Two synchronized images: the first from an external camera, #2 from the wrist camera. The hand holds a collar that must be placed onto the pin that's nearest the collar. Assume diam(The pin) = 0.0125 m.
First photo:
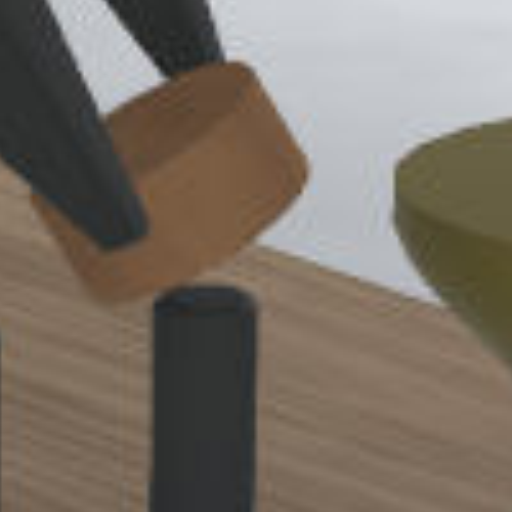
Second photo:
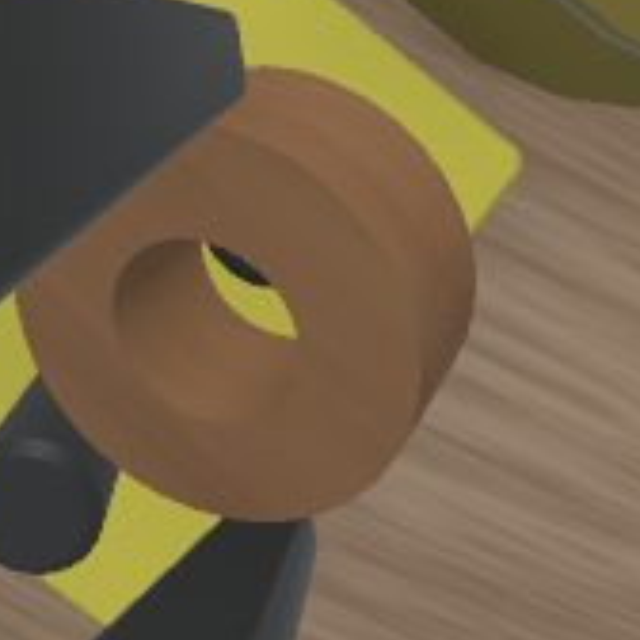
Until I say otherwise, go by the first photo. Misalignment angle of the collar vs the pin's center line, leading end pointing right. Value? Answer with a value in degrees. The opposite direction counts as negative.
31
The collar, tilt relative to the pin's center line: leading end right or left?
Right
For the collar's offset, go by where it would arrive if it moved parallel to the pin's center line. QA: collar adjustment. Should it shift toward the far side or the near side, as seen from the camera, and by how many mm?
Far side, 2.3 mm
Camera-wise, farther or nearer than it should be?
Nearer
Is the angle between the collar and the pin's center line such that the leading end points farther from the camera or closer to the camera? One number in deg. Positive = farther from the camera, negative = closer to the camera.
6
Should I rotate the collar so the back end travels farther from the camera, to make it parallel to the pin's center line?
Yes
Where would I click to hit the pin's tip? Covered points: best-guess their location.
[205, 294]
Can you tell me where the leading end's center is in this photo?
[199, 230]
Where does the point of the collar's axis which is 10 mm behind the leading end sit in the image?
[156, 160]
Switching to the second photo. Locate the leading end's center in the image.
[283, 256]
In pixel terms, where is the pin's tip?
[276, 215]
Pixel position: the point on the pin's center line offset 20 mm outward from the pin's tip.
[287, 239]
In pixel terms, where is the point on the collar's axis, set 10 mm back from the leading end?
[226, 311]
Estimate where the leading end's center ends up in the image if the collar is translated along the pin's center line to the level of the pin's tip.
[279, 245]
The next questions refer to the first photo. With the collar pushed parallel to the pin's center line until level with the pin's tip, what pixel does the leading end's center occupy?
[198, 298]
